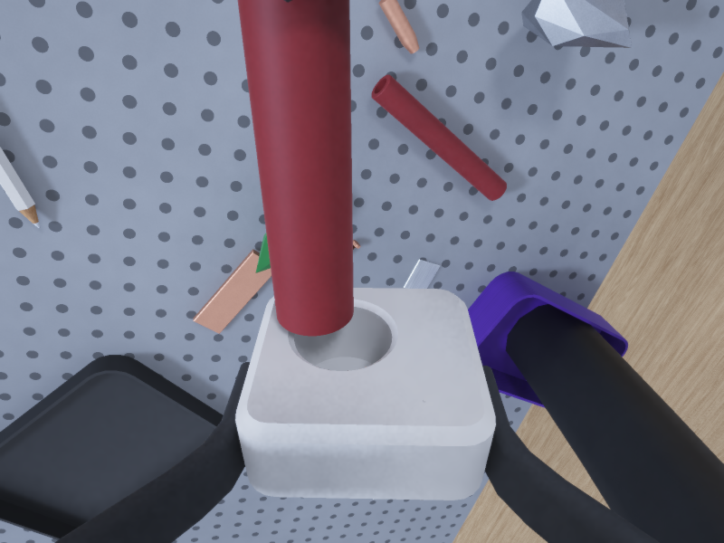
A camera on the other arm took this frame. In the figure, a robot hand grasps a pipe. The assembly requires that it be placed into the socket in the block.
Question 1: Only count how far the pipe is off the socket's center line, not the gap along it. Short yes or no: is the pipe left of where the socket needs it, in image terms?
Yes
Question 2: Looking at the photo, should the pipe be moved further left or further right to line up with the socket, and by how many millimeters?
Further right, 5.7 mm
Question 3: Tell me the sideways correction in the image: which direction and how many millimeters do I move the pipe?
Right, 5.7 mm
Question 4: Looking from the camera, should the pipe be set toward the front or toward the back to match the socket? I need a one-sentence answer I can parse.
It should be set toward the front.
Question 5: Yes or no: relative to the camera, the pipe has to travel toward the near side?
Yes
